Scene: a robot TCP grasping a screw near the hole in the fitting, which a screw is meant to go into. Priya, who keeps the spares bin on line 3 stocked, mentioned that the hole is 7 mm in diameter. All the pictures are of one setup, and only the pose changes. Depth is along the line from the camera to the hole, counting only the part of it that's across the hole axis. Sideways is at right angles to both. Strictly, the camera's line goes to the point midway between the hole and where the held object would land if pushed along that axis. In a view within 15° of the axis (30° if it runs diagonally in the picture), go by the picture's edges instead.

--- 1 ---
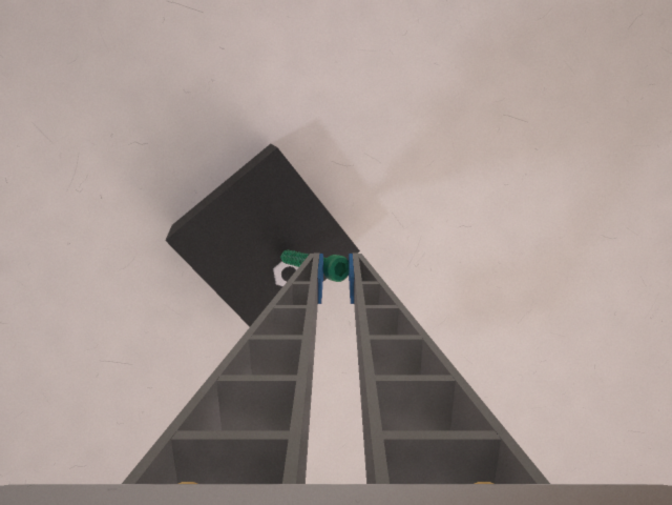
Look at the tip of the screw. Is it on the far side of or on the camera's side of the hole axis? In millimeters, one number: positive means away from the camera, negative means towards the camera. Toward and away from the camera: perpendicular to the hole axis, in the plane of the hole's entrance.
-8.0

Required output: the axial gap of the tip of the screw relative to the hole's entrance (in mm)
1.7 mm

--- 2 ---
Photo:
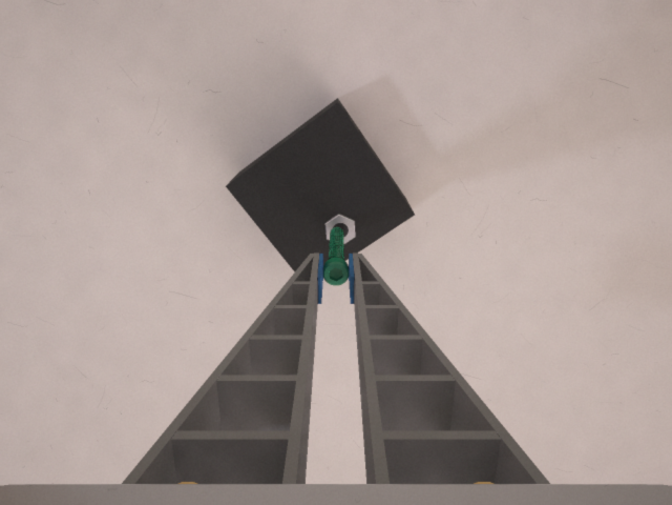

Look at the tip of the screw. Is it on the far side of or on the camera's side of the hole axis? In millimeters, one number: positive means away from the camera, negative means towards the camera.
0.0

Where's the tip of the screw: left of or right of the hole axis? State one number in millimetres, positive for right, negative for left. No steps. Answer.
-1.5

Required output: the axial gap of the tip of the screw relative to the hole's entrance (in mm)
3.3 mm

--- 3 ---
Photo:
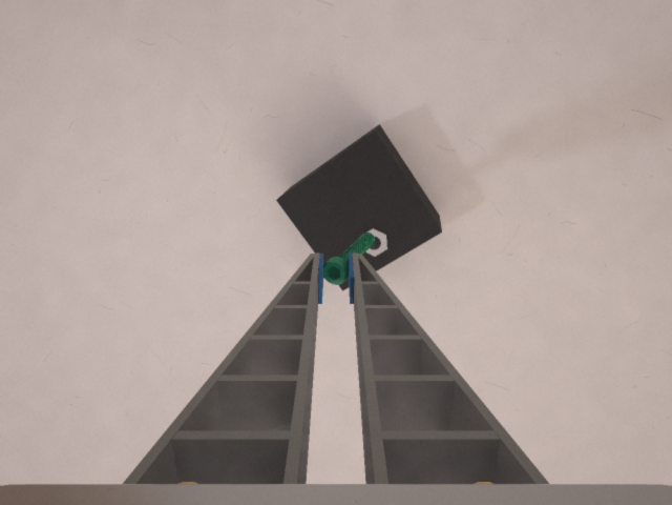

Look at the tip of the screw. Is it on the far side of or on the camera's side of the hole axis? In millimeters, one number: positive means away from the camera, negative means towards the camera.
-11.3

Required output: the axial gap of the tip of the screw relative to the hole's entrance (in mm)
28.4 mm

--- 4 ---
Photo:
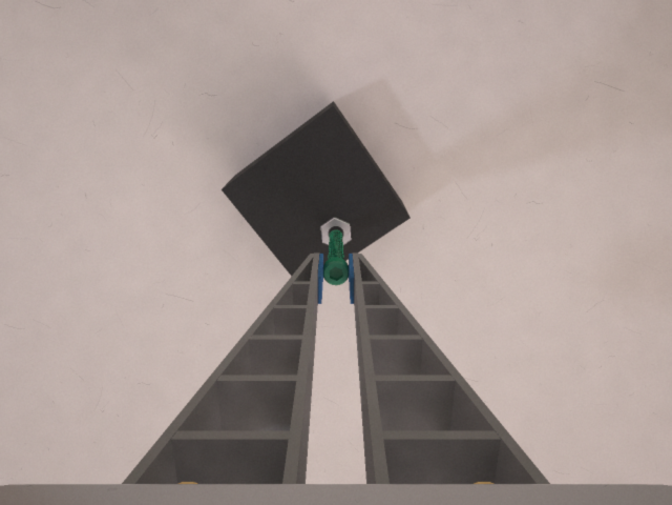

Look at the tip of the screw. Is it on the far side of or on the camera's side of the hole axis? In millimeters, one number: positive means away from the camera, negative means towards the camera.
0.0

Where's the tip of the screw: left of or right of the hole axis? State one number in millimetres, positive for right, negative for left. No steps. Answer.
0.0

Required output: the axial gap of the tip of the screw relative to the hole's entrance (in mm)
3.1 mm

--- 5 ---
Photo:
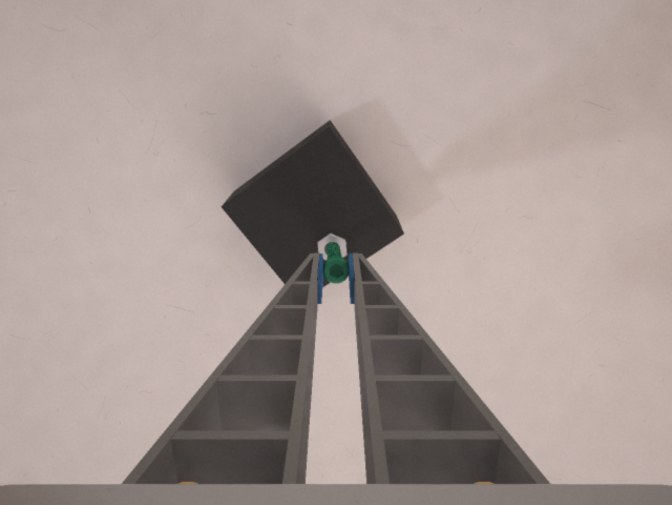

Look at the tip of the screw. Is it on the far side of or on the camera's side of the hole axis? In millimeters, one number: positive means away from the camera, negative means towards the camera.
-3.2

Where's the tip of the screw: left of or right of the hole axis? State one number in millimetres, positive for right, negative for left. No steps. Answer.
0.4

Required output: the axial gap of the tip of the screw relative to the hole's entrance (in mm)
7.6 mm

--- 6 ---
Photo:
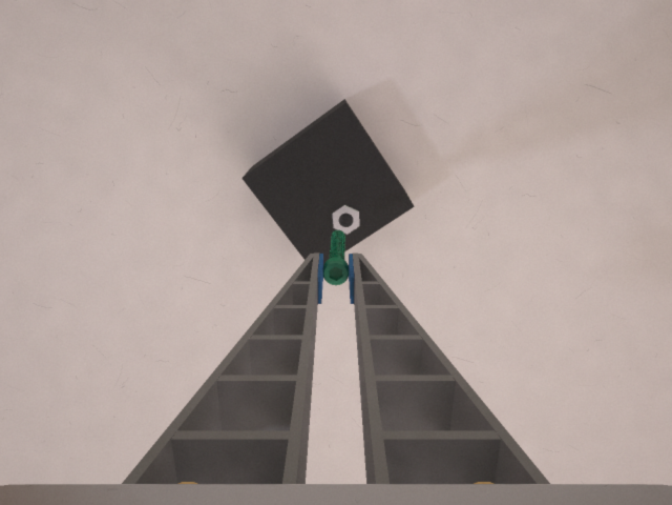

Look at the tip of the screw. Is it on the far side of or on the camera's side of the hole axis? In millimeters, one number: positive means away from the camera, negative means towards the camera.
-0.3

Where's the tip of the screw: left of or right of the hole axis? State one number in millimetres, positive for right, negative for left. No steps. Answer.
-3.7

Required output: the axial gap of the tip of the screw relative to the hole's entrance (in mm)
23.6 mm

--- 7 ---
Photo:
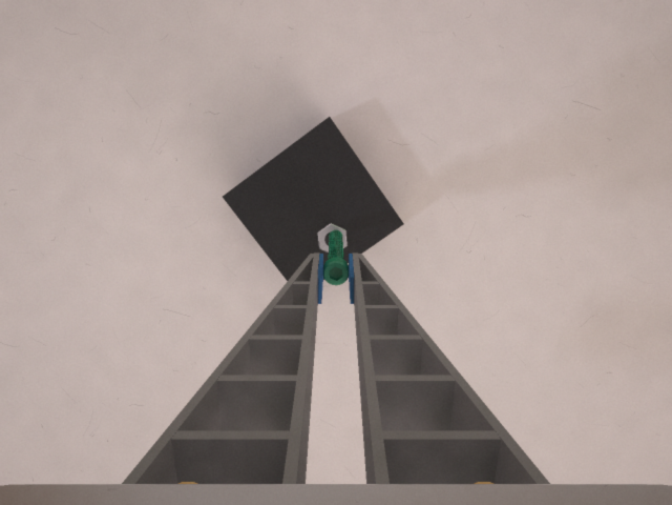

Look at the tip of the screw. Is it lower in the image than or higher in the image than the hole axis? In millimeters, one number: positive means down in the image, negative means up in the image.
-3.3

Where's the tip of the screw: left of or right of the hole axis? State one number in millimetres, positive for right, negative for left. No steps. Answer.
1.5

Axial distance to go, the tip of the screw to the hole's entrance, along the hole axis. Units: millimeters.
Hard to tell when looking along the axis: probably 5 to 28 mm. A look from the side would help.

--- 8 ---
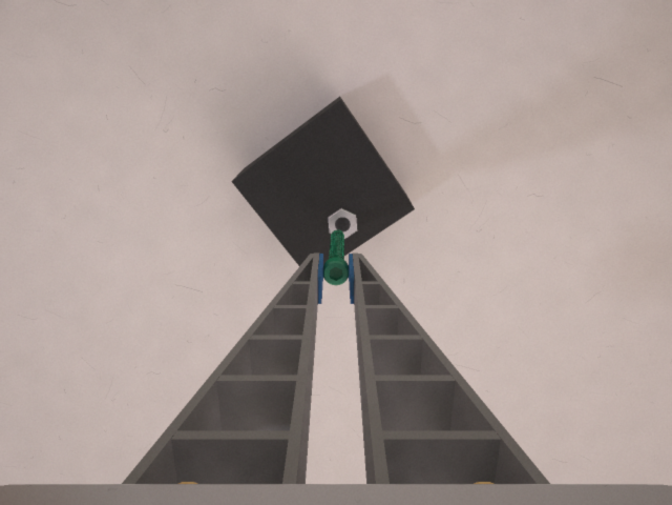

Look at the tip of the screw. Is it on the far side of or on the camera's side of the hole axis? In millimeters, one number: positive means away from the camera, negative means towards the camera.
1.7

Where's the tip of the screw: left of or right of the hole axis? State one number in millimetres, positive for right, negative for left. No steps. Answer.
-2.3

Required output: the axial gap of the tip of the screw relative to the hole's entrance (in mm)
10.7 mm
